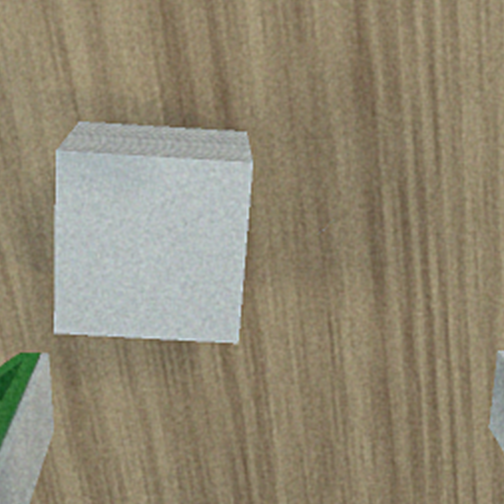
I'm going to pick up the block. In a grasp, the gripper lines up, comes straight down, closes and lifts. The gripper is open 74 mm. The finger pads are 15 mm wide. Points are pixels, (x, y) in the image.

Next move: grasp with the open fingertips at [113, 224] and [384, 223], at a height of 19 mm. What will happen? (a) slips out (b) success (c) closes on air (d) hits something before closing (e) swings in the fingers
d
